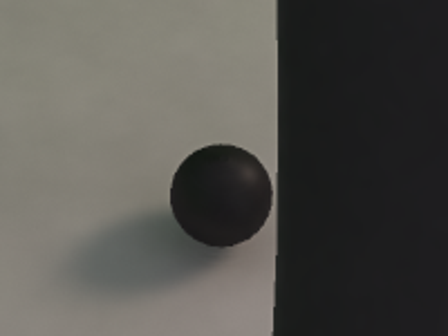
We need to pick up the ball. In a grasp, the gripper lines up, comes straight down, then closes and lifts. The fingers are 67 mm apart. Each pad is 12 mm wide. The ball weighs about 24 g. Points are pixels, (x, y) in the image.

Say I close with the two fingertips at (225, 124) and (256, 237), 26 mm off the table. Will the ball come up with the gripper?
Yes.
